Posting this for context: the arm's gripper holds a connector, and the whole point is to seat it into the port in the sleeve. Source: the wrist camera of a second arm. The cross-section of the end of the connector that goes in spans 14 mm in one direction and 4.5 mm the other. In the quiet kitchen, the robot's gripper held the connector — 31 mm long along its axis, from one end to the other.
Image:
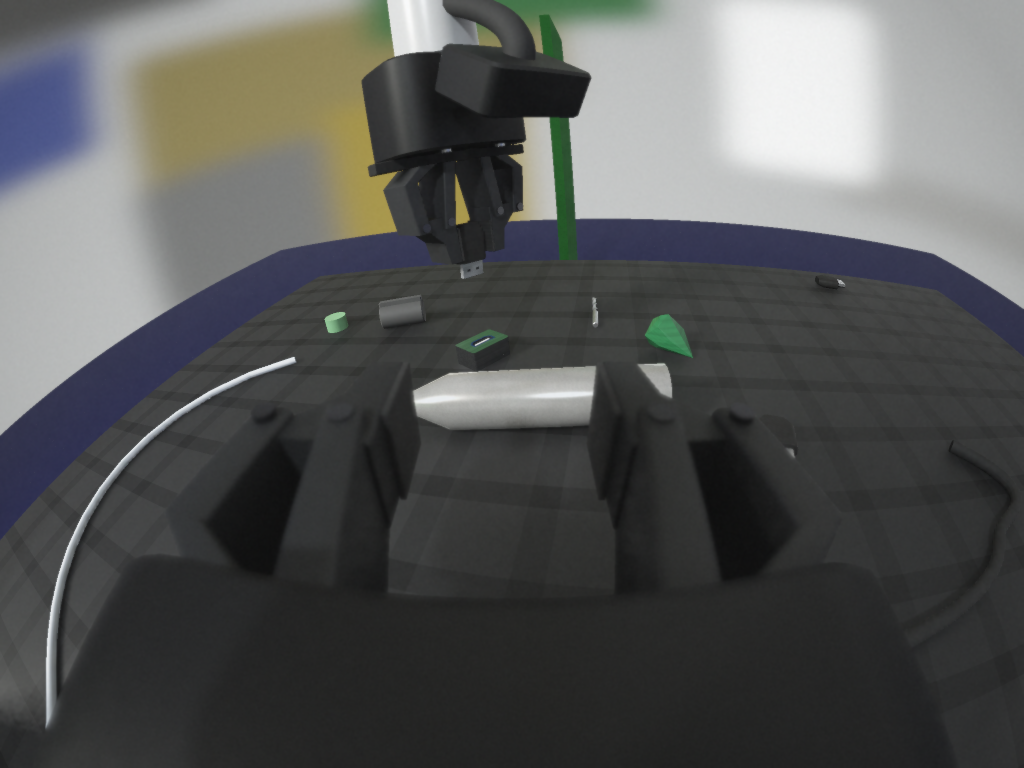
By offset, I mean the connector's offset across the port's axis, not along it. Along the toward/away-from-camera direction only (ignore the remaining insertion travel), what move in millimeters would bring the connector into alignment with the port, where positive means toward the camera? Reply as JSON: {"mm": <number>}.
{"mm": 4.9}

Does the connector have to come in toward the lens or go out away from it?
in

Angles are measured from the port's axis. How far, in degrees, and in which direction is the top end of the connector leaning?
3° to the right

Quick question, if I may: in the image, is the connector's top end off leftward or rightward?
It is off 3° rightward.

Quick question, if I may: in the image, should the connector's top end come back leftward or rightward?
It should come back 3° leftward.
